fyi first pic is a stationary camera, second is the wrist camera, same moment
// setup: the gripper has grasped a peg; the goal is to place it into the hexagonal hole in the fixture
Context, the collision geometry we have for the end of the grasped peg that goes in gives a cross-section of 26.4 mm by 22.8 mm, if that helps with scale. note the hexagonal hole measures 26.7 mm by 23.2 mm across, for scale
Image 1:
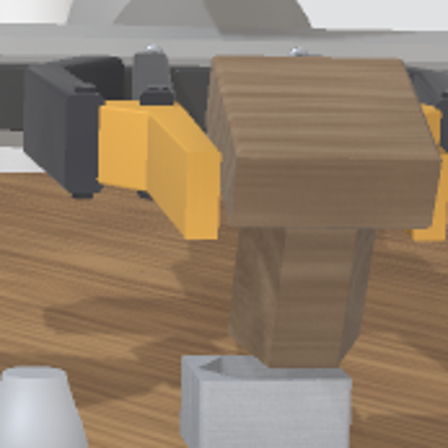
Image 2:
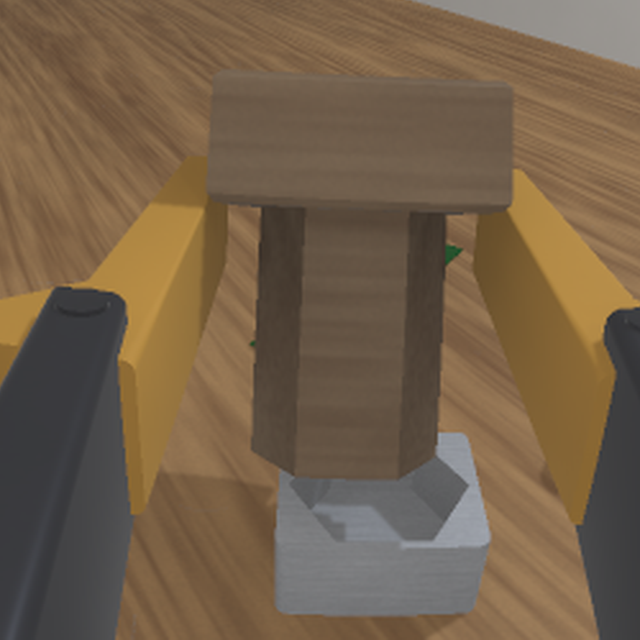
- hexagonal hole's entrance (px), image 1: (265, 367)
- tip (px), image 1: (294, 334)
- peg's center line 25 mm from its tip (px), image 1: (308, 226)
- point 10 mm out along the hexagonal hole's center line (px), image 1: (266, 317)
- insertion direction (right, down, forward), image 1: [-0.02, 0.99, 0.15]
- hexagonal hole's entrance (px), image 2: (379, 486)
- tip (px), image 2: (344, 455)
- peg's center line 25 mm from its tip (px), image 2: (351, 286)
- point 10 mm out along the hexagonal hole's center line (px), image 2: (385, 436)
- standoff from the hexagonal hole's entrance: 6.6 mm
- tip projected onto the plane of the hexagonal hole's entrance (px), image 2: (341, 487)
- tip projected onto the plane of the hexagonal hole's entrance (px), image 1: (293, 366)
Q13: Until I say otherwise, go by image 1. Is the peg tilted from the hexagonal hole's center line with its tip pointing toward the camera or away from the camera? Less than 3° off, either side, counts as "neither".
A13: away
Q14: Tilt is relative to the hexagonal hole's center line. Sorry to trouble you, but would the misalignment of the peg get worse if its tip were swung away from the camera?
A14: Yes
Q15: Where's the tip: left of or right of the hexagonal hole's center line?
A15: right
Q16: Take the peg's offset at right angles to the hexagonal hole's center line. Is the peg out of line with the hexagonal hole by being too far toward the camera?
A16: No
